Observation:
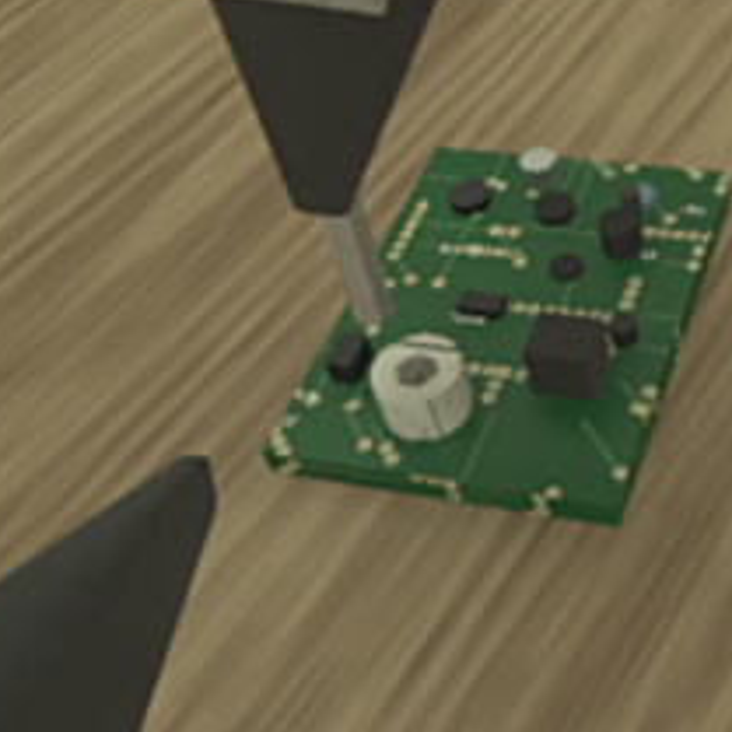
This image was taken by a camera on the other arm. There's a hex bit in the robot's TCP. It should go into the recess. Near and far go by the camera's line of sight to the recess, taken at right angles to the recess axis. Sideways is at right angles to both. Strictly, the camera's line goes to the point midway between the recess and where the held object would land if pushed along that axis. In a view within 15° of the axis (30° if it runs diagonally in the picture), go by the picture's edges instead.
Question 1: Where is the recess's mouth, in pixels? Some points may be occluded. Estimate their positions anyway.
[415, 368]
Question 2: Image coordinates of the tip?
[374, 314]
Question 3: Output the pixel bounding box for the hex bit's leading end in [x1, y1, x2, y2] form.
[354, 301, 394, 327]
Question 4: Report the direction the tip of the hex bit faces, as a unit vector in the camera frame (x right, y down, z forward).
[0.11, 0.75, 0.65]
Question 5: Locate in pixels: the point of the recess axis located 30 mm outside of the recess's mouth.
[359, 215]
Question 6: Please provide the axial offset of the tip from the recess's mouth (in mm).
10.5 mm
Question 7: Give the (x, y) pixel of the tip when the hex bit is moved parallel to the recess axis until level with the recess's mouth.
[393, 364]
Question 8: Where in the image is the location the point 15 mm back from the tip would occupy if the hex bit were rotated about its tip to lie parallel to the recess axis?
[344, 236]
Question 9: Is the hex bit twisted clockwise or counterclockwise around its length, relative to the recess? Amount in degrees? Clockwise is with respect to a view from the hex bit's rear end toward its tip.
Hard to tell from this view: somewhere between 4° counterclockwise and 32° counterclockwise. I'd look again from closer, or from another side.
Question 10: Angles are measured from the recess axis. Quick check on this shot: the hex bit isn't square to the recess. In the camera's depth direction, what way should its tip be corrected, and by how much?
Away from the camera, 6°
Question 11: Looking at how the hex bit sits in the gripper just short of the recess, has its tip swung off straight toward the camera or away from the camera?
Its tip has swung 6° toward the camera.
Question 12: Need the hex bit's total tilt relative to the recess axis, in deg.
6°
